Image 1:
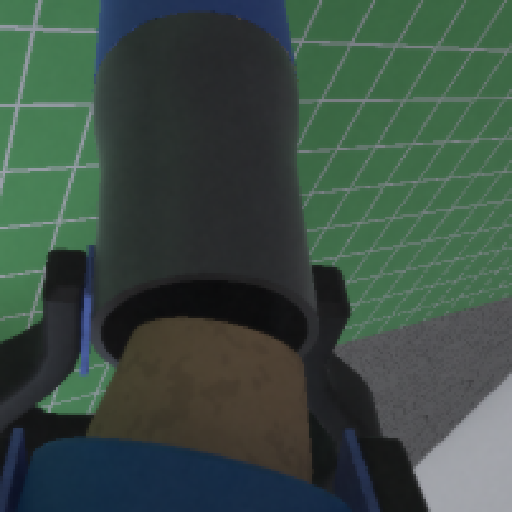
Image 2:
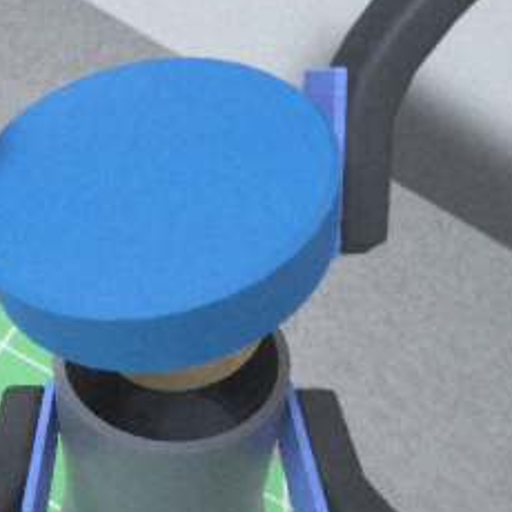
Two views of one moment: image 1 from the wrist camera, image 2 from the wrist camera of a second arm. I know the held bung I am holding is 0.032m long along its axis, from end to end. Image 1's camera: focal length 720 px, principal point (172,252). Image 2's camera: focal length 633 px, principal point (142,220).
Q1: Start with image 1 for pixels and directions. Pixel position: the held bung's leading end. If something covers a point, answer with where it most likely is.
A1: (216,355)
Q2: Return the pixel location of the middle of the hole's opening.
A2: (204,337)
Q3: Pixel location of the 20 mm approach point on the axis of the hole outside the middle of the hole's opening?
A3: (208,457)
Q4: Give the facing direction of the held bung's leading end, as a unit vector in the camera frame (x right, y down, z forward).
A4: [0.20, -0.86, 0.46]
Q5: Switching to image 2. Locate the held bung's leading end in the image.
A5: (179,312)
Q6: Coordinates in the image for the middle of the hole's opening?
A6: (170,348)
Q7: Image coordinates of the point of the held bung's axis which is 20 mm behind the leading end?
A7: (158,225)
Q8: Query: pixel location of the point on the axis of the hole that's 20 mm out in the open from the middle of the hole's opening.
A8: (175,249)
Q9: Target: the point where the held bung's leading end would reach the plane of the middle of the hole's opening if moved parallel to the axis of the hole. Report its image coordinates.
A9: (178,334)
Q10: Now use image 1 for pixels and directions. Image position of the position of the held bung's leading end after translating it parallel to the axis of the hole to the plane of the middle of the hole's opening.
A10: (214,328)
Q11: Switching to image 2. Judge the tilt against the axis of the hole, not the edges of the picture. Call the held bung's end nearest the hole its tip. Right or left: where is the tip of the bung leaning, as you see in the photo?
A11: right
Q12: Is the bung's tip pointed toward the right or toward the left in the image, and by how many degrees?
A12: Toward the right, 10°
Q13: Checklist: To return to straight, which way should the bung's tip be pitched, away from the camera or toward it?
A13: The tip should be pitched 10° toward the camera.
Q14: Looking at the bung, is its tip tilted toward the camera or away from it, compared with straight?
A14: away
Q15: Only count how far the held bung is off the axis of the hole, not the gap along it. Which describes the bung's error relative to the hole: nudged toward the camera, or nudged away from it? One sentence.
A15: It's nudged away from the camera.
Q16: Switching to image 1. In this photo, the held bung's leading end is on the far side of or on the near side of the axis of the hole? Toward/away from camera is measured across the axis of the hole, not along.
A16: Near side
